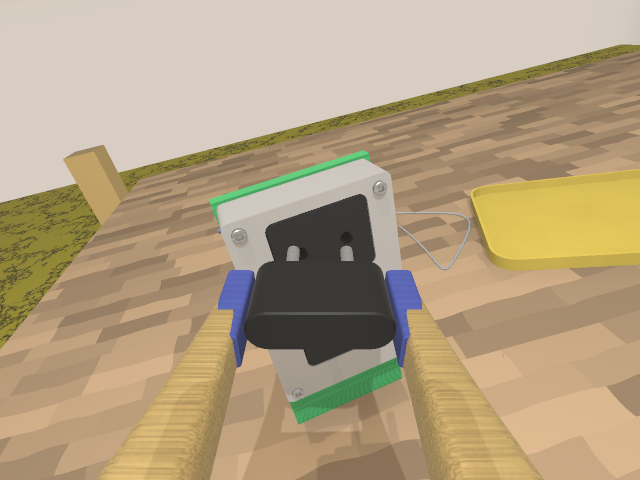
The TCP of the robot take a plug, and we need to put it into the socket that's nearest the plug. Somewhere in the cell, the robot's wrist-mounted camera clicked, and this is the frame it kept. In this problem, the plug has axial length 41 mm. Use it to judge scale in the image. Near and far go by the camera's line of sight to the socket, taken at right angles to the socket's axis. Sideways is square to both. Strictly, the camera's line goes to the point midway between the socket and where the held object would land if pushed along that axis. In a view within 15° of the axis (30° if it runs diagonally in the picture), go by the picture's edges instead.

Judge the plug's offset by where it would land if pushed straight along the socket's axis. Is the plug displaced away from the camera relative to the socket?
No
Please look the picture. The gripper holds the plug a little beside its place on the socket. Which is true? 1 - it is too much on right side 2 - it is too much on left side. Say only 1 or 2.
2
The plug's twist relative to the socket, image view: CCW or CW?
CW
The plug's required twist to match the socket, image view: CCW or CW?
CCW
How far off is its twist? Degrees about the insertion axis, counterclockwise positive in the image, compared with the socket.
-12
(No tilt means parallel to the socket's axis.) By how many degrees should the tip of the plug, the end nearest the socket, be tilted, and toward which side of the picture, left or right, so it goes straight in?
18° to the left
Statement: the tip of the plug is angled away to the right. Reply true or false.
true
